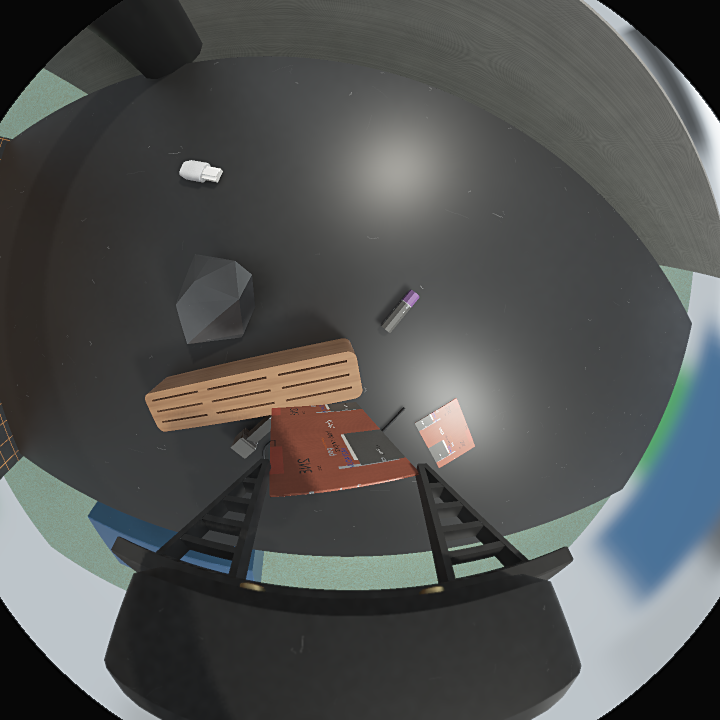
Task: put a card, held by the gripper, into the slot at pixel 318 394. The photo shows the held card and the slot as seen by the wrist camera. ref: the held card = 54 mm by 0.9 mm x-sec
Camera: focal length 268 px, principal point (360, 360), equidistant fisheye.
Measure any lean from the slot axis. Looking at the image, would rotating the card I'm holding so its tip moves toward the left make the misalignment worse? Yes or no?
Yes
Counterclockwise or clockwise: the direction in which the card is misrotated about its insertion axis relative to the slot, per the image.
clockwise
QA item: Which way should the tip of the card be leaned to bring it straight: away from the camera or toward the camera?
The tip should be leaned 9° toward the camera.
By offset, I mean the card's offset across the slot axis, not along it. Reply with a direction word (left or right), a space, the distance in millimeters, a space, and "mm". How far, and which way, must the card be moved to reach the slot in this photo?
right 3 mm
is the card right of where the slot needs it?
no
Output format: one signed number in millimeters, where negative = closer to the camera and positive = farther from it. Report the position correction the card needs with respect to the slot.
14
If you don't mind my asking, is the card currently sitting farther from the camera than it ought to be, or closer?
closer
